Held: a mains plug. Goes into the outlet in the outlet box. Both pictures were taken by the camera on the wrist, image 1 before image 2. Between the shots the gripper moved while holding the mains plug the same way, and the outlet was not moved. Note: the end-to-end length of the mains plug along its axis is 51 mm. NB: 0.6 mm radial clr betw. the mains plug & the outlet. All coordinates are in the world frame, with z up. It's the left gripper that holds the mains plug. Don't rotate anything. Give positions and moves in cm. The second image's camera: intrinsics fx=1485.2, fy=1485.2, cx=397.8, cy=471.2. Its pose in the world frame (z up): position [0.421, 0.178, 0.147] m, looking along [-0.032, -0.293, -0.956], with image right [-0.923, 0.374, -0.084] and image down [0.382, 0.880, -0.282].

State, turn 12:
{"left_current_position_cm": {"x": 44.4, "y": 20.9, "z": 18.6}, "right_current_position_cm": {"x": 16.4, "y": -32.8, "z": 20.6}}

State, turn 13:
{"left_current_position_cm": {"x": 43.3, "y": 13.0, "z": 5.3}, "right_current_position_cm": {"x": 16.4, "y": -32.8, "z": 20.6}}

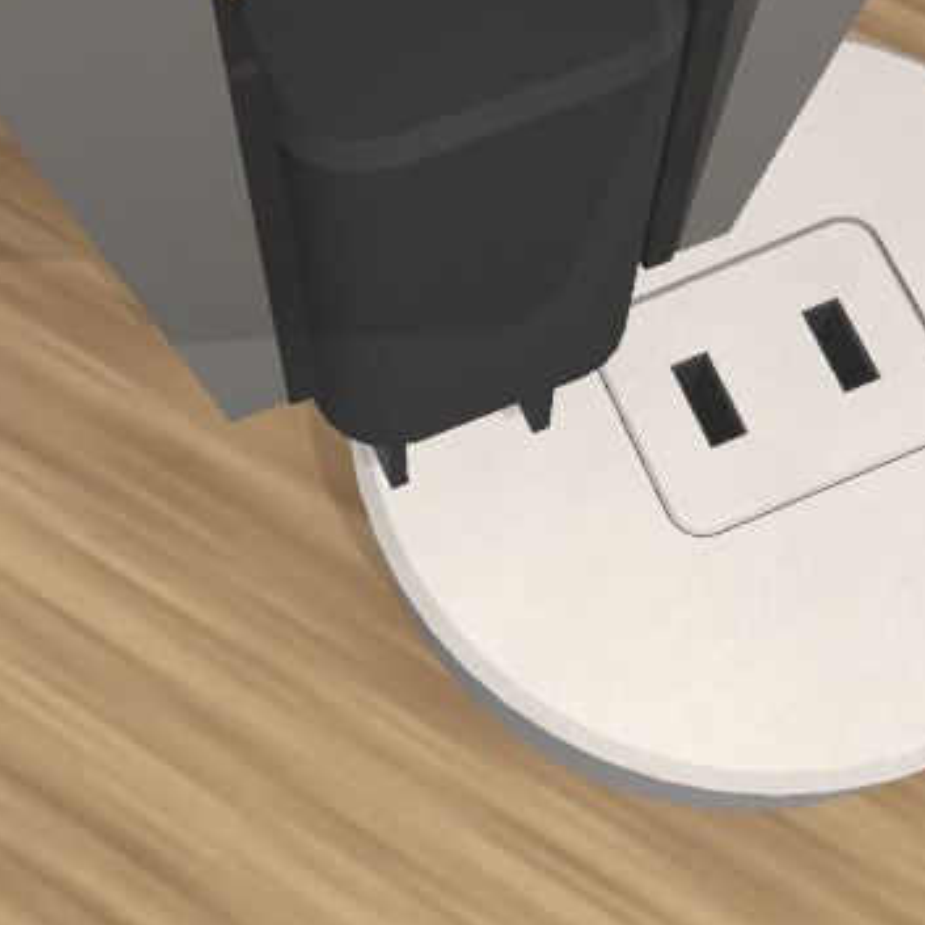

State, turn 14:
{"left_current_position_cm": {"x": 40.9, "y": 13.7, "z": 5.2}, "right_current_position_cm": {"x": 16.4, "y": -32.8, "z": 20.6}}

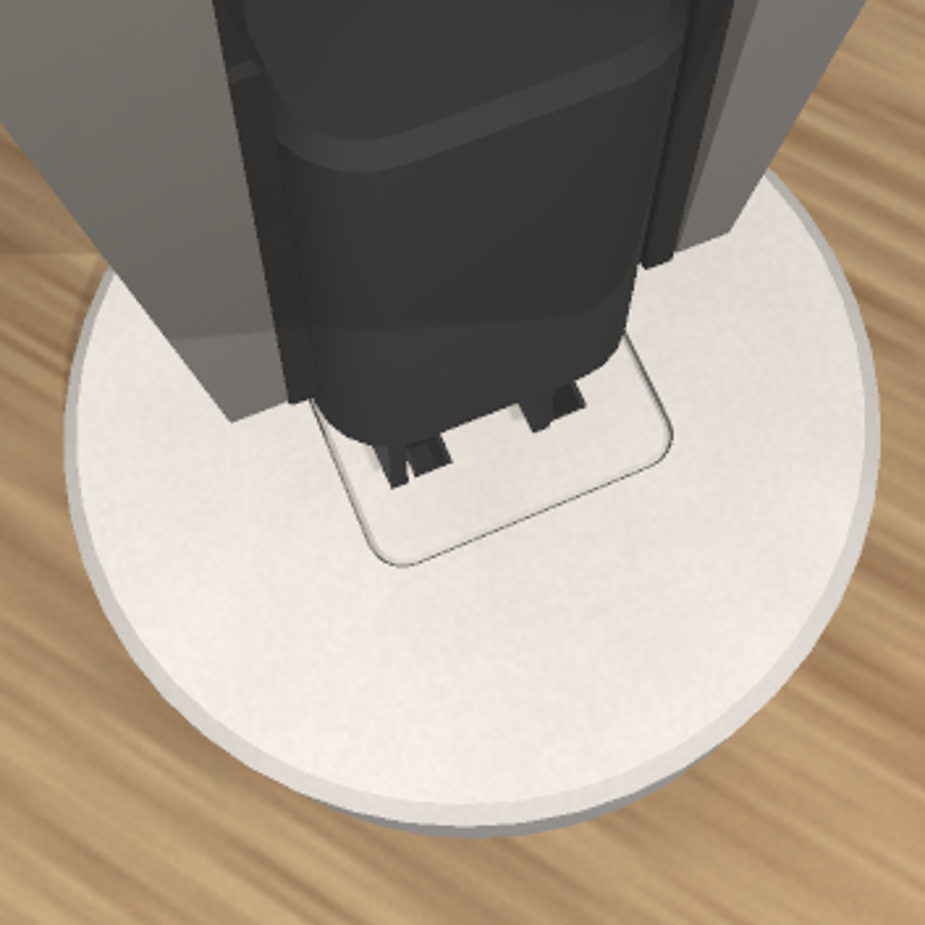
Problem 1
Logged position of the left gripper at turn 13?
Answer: {"x": 43.3, "y": 13.0, "z": 5.3}
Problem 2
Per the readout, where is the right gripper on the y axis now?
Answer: -32.8
